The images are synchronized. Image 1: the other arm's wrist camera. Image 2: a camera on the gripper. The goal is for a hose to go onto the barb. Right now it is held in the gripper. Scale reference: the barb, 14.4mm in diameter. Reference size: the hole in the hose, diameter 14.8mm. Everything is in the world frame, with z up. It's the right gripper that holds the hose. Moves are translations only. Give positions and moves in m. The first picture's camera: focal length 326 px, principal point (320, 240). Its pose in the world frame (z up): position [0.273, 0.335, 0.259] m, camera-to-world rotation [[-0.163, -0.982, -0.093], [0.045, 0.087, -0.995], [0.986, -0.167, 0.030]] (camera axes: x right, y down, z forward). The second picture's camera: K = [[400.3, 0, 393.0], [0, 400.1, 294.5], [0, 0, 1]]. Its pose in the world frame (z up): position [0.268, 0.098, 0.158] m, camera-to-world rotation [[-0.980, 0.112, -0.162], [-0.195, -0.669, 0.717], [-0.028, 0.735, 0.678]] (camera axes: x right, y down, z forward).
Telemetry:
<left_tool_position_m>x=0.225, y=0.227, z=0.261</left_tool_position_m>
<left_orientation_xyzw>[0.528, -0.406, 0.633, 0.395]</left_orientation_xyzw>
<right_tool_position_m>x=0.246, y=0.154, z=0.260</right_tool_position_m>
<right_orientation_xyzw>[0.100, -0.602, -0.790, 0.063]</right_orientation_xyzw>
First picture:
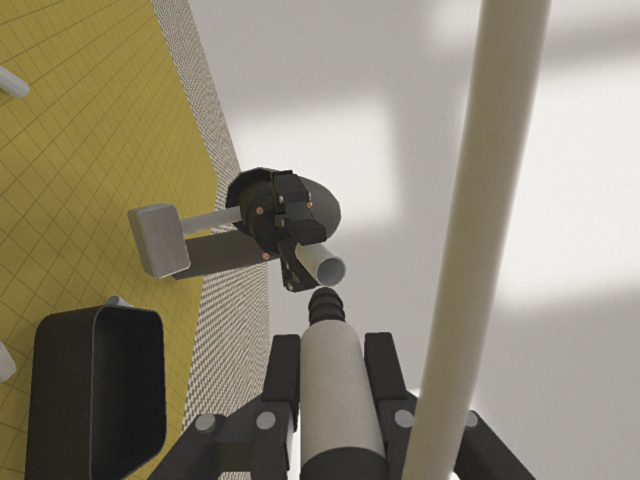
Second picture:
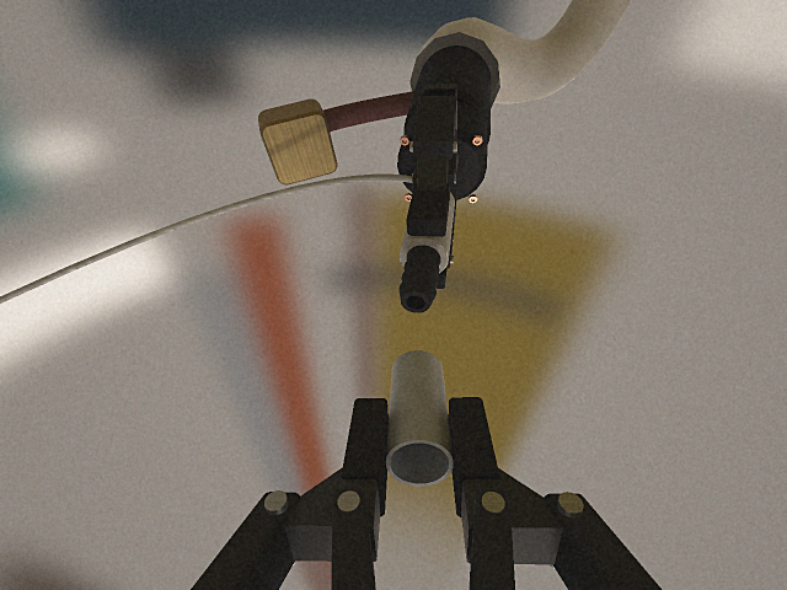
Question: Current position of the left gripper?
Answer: x=0.225, y=0.227, z=0.261
